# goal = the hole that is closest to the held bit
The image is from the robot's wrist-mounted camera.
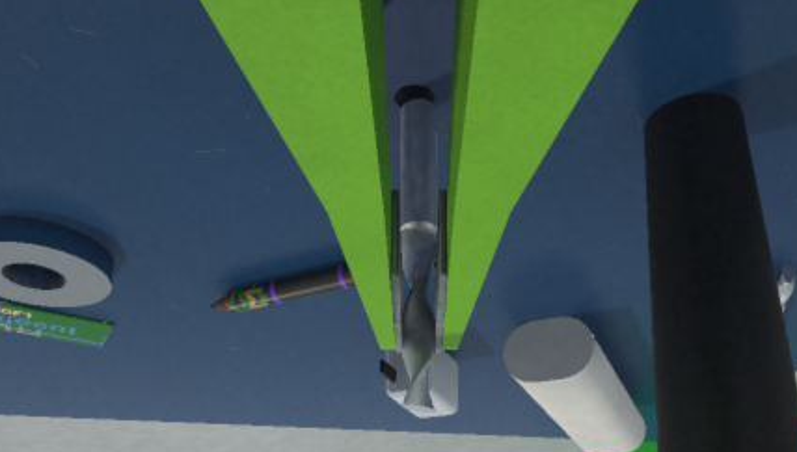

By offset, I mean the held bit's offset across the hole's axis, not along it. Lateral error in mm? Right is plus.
1.1 mm
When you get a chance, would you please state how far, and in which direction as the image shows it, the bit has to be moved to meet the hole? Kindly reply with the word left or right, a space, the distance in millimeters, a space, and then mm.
left 1.1 mm
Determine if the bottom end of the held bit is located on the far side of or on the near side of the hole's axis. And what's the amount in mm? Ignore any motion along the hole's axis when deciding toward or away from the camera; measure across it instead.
0.6 mm to the far side
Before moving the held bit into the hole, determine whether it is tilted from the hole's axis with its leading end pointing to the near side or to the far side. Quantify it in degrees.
0°
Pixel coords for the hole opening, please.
[414, 98]
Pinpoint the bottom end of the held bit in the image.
[419, 107]
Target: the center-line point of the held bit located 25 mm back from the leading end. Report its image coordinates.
[419, 203]
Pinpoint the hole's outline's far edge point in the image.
[414, 110]
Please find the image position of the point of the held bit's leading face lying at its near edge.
[419, 98]
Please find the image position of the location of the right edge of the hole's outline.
[434, 98]
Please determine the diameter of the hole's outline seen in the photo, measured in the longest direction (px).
41
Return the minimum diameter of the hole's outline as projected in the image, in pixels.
26
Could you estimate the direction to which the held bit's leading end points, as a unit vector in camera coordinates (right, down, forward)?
[0.00, -0.95, 0.30]
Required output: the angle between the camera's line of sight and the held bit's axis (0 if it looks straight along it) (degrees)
53
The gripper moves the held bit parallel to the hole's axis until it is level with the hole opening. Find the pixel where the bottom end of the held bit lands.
[419, 99]
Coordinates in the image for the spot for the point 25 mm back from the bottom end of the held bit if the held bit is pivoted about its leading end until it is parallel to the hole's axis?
[419, 203]
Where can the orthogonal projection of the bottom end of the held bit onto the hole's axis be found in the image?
[414, 106]
